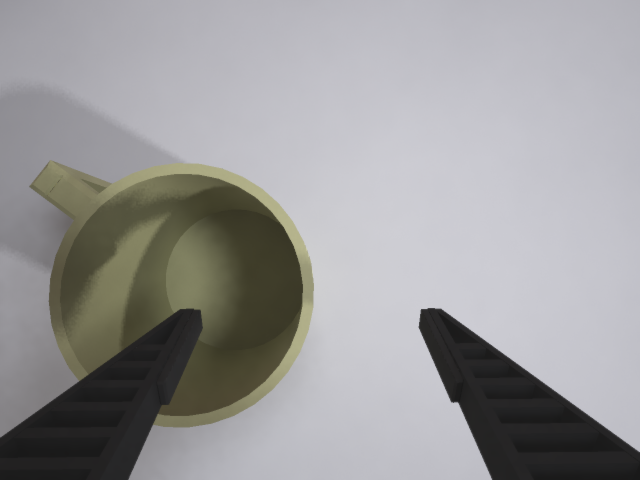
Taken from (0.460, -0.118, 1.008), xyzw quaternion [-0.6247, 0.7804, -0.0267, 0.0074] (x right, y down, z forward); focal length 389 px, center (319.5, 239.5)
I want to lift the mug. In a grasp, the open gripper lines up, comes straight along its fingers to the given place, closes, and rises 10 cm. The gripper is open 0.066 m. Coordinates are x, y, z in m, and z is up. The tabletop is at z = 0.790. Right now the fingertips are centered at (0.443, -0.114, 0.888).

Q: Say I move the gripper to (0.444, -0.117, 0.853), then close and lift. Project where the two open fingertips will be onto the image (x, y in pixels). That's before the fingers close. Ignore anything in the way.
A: (235, 299) and (401, 299)

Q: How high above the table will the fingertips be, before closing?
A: 0.063 m

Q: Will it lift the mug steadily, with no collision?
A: Yes
